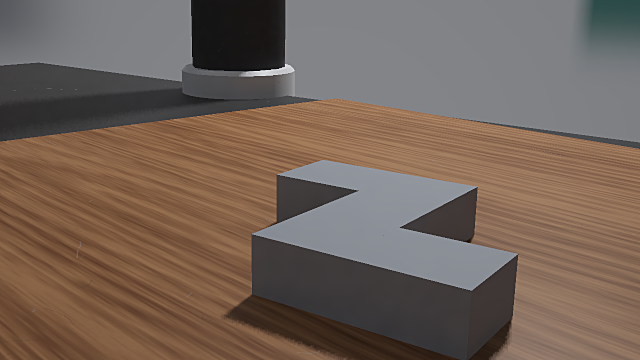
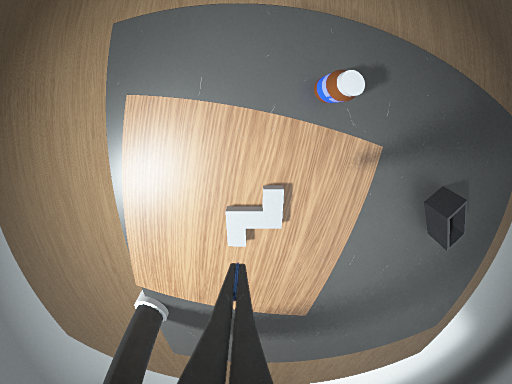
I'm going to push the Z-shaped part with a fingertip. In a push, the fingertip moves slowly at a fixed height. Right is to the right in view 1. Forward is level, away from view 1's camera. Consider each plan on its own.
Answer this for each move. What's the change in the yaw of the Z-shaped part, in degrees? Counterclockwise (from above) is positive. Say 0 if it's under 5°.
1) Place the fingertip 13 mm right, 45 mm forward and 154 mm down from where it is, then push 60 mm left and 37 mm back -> 15
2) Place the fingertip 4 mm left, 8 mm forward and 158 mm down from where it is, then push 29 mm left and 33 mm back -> -16
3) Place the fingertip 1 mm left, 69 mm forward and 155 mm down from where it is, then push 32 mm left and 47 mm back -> 0
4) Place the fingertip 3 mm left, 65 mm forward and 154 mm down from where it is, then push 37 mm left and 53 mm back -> 0
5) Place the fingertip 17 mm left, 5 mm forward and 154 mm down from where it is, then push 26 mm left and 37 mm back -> -19
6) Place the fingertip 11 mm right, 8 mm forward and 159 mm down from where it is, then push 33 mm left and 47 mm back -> -21
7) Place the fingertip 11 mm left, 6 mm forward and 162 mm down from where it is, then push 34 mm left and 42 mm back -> -24
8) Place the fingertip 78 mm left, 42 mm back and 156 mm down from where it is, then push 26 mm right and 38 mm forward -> 0
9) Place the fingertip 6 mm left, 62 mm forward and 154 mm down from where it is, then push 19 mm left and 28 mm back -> 0
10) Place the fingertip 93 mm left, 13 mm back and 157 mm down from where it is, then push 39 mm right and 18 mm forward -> 14
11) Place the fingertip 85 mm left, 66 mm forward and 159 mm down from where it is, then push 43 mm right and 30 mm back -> -13
